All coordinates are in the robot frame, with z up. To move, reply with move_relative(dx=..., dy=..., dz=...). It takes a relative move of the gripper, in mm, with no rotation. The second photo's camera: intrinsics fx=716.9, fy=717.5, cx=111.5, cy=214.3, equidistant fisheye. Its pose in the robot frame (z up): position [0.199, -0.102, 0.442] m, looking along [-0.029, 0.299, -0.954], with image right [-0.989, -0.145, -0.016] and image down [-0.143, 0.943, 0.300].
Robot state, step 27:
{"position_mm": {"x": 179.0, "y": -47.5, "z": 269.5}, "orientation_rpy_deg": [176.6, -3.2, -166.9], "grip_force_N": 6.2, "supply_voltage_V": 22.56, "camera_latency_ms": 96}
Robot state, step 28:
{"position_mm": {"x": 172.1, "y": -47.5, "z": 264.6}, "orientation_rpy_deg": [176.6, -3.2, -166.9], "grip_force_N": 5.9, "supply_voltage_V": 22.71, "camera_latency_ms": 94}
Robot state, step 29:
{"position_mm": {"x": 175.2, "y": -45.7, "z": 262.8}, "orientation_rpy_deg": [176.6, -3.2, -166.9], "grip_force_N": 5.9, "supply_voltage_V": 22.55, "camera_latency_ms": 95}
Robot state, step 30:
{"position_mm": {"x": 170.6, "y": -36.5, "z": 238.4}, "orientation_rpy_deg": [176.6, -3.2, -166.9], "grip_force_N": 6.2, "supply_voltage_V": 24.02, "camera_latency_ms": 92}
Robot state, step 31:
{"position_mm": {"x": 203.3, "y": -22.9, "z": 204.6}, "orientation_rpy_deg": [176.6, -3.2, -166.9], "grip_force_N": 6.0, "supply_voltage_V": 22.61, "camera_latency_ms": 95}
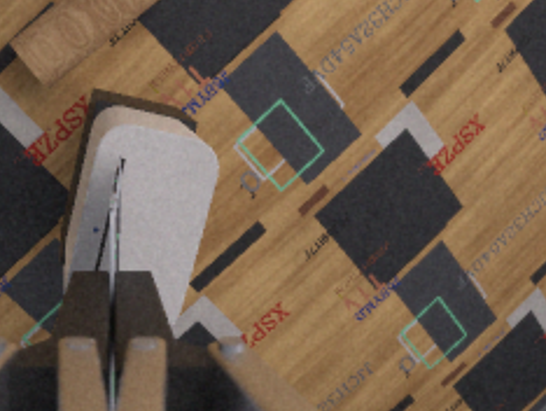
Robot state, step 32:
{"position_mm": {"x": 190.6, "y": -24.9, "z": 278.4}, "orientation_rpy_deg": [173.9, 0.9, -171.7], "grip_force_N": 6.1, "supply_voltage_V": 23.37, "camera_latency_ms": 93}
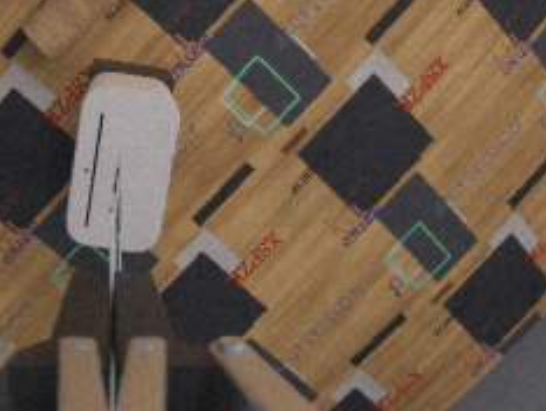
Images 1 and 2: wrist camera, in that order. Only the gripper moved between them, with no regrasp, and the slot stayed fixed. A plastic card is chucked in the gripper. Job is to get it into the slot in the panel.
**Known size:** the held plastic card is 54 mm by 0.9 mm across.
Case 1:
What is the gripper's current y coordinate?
-24.9
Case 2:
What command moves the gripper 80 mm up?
move_relative(dx=0.0, dy=0.0, dz=80.0)
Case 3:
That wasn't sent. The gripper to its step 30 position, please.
move_relative(dx=-20.0, dy=-11.6, dz=-40.0)
